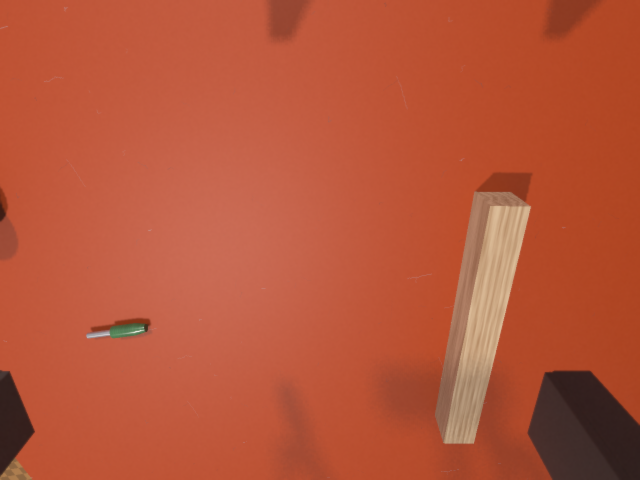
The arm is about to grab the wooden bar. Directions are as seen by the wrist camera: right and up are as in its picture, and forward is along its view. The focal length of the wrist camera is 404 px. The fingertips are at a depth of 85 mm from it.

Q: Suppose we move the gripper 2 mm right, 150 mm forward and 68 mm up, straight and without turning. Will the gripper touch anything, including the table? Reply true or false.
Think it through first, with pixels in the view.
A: Path of the gripper's tip: [277, 402] to [307, 181]
Height above the table: 158 mm to -6 mm
After 158 mm, a finger hits the table at [405, 169].
Answer: true
